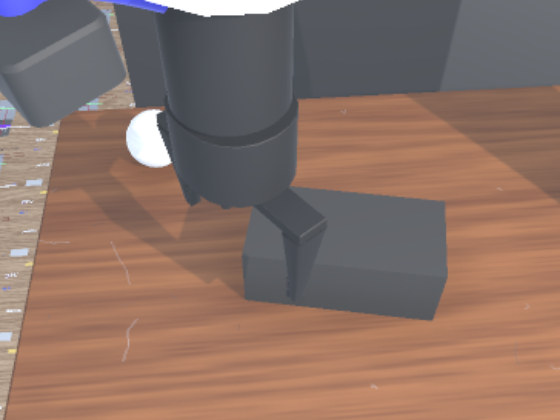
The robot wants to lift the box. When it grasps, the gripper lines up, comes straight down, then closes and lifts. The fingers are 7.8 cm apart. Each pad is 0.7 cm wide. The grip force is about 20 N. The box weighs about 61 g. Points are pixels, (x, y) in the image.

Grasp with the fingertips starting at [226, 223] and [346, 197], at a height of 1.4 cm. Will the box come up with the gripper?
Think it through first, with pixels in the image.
Way in: clear.
The fingers overlap it by 2.8 cm from their tips.
They meet a corner or a slope.
That's too steep for friction to hold.
Answer: No
